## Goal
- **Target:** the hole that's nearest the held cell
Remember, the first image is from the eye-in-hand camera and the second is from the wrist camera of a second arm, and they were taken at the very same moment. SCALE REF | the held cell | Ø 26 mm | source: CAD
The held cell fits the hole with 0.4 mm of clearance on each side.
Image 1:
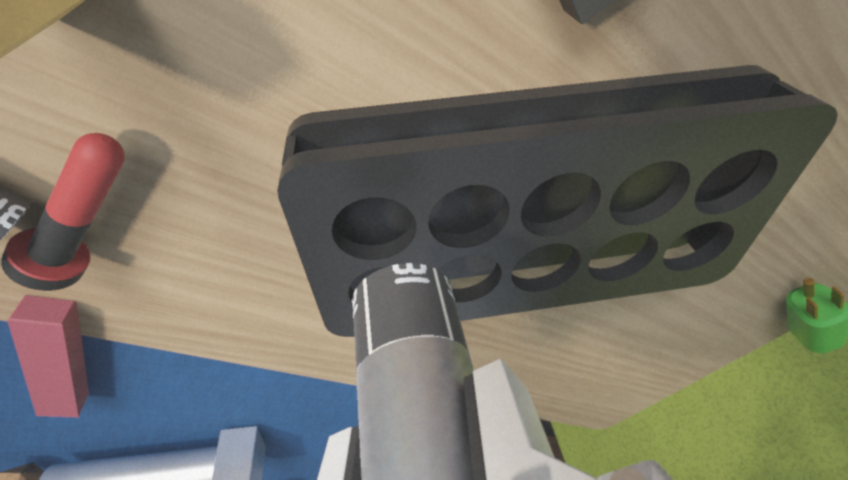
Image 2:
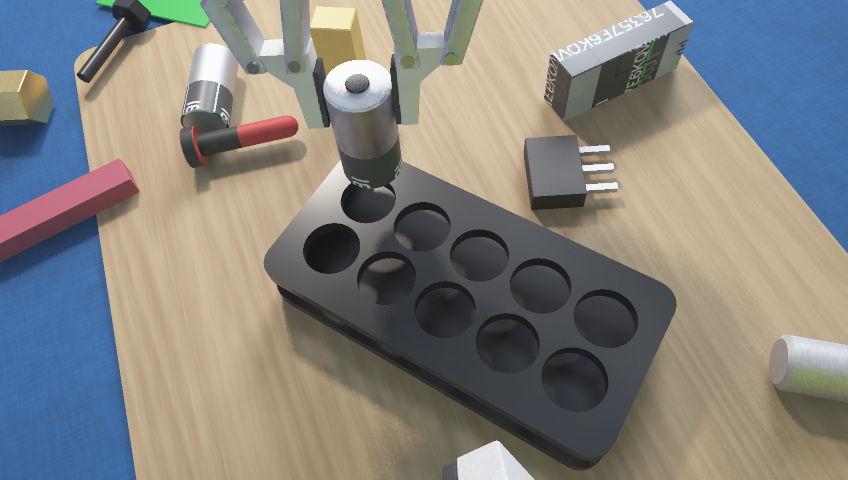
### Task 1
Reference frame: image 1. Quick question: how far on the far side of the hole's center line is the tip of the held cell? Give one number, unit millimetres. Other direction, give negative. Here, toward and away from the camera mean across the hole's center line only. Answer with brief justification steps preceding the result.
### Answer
Image 1: tip at [402, 297], hole at [374, 230]
Image 2: tip at [372, 164], hole at [368, 199]
Let g be the gap along the axis, d the offset away from image 1's camera, and s the offset to the right in image 1
s ≈ 5.8 mm
In image 1 it looks 18.0 mm out along the axis: 0.67 g + 0.74 d - 0.02 s = 18.0
In image 2 it looks 14.3 mm out along the axis: 0.56 g - 0.56 d - 0.62 s = 14.3
Solving: g = 29.6 mm, d = -2.3 mm
Answer: -2.3

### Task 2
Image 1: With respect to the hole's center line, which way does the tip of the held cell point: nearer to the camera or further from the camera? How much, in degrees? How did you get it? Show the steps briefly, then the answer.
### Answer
Tip at [402, 297]
30 mm back along its center line: [420, 406]
If it were straight, that would be at [417, 407]
The difference has a component of 0.9 px nearer to the camera
At about 2.1 px/mm, that's 0.9 / 2.1 = 0.4 mm
Its back end leans asin(0.4 / 30) = 1° that way, so its tip points further from the camera
Answer: 1° further

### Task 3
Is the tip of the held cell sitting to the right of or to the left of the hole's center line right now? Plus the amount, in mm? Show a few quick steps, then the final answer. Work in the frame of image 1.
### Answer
Tip at [402, 297], hole at [374, 230]
Gap along the axis ≈ 29.7 mm
Pushed straight in, it lands at [392, 222]
Its miss has a component of 18.4 px to the right
Scale that way ≈ 3.19 px/mm
Offset = 18.4 / 3.19 = 5.8 mm
Answer: 5.8 mm right

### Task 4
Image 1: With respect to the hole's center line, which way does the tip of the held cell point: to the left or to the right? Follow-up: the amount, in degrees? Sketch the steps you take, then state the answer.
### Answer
Tip at [402, 297]
30 mm back along its center line: [420, 406]
If it were straight, that would be at [417, 407]
The difference has a component of 2.8 px to the right
At about 4.72 px/mm, that's 2.8 / 4.72 = 0.6 mm
Its back end leans asin(0.6 / 30) = 1° that way, so its tip points to the left
Answer: 1° left
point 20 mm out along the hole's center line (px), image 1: [379, 278]
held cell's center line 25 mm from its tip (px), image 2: [365, 127]
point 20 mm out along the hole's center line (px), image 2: [361, 175]
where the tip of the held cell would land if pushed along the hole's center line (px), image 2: [381, 200]
